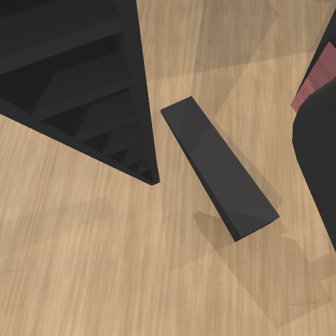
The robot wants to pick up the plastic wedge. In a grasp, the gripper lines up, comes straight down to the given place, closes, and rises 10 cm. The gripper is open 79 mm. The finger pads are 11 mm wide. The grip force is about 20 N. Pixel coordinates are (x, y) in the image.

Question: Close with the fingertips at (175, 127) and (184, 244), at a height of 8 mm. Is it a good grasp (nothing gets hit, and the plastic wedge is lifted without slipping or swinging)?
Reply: No.
